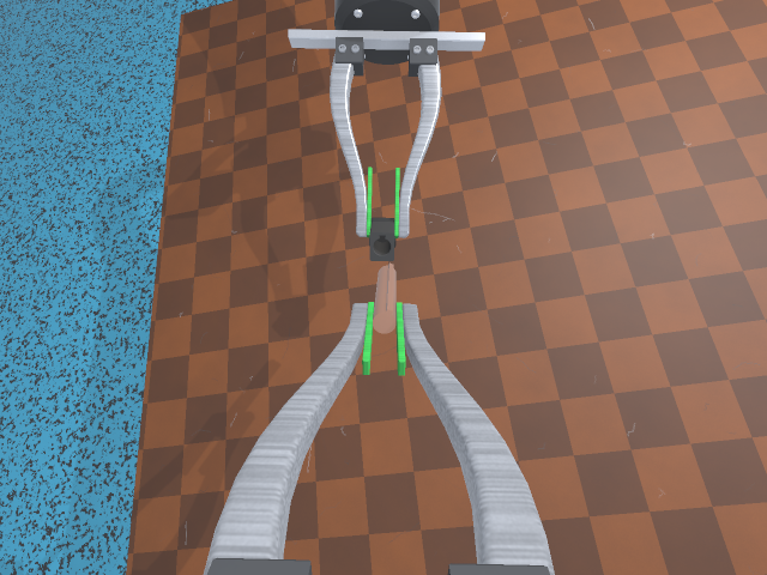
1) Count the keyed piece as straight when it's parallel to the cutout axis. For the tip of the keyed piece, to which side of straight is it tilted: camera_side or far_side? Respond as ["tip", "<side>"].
["tip", "far_side"]
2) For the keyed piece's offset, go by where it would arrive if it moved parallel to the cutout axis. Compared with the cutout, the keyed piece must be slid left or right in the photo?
Left
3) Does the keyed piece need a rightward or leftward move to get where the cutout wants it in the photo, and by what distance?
Leftward, 3.2 mm
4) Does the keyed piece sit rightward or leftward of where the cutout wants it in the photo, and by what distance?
Rightward, 3.2 mm
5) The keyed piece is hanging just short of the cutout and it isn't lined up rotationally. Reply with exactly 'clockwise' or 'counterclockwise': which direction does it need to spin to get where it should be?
counterclockwise
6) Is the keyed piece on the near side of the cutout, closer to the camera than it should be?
No
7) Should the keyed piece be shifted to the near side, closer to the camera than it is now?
Yes
